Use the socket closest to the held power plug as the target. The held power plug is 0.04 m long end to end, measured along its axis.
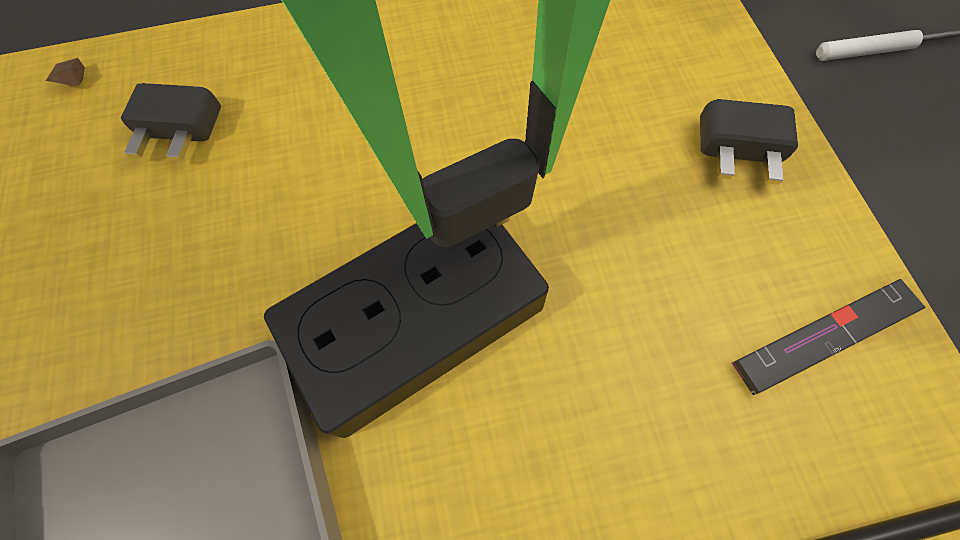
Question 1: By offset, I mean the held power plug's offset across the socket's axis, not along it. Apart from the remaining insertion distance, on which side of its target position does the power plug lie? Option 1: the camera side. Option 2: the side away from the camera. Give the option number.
2

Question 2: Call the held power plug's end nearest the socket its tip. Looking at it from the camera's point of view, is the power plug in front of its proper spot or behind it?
behind

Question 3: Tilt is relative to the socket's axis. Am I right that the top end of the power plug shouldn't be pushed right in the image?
Yes

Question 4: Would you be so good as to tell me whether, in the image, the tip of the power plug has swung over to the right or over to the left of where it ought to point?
It has swung 4° over to the left.

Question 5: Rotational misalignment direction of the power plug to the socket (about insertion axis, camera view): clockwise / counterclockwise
clockwise

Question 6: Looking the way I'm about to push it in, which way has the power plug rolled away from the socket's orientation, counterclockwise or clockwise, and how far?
Clockwise, 2°.

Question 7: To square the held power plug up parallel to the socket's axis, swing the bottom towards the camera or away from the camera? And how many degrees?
2° away

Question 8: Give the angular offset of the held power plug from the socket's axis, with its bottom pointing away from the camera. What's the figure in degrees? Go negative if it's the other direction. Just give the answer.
-2
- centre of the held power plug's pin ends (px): [476, 232]
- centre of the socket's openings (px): [453, 261]
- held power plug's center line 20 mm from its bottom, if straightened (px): [474, 207]
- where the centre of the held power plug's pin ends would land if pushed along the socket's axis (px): [477, 243]
